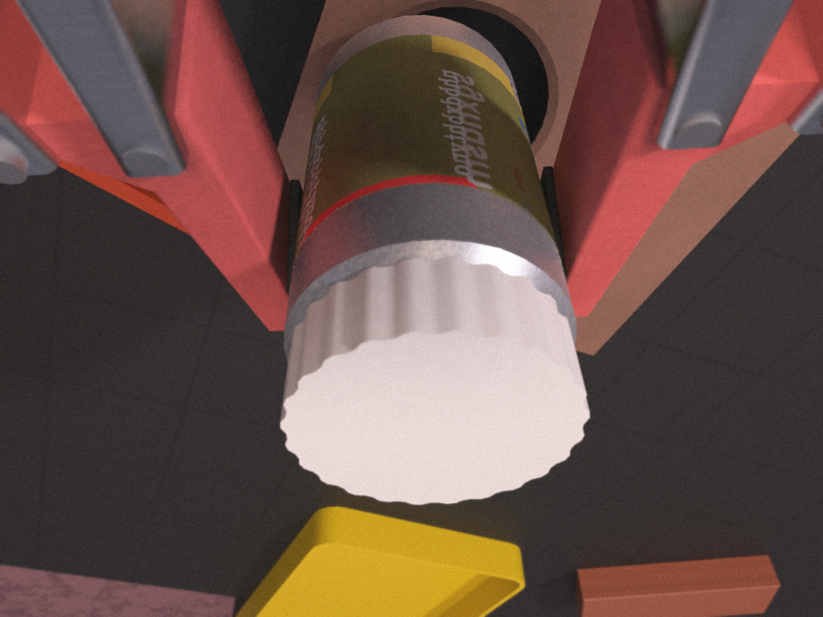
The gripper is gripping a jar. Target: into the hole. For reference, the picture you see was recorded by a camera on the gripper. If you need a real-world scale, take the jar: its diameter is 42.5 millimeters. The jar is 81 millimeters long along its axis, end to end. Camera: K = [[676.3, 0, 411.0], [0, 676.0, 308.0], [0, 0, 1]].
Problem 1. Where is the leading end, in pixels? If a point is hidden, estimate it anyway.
(416, 110)
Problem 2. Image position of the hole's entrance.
(450, 109)
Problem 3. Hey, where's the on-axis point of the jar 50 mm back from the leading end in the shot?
(425, 270)
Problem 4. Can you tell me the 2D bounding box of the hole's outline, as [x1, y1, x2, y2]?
[351, 8, 549, 190]
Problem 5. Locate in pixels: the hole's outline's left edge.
(353, 118)
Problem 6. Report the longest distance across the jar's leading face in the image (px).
180 px
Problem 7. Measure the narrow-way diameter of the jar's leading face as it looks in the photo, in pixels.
161 px
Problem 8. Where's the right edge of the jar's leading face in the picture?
(506, 101)
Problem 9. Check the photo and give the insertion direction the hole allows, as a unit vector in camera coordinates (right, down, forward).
[-0.02, -0.71, 0.71]
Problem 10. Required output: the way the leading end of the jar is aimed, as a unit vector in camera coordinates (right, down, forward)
[-0.03, -0.73, 0.69]
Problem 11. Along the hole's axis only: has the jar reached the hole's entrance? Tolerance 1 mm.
No
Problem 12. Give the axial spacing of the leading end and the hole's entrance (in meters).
0.0051 m
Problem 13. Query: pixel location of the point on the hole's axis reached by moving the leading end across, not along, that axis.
(451, 120)
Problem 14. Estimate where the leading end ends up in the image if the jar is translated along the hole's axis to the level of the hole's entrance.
(415, 98)
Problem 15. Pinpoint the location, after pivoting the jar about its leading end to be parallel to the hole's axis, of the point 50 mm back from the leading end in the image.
(423, 264)
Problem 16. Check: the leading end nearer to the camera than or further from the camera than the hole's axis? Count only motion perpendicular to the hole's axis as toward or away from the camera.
Nearer
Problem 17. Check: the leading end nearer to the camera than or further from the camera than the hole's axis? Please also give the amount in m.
Nearer, 0.0034 m
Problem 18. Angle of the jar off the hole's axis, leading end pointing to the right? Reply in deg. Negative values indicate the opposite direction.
0
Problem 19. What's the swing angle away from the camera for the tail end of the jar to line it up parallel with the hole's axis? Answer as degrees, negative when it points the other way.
-1
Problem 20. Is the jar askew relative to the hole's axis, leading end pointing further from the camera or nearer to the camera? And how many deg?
Nearer, 1°
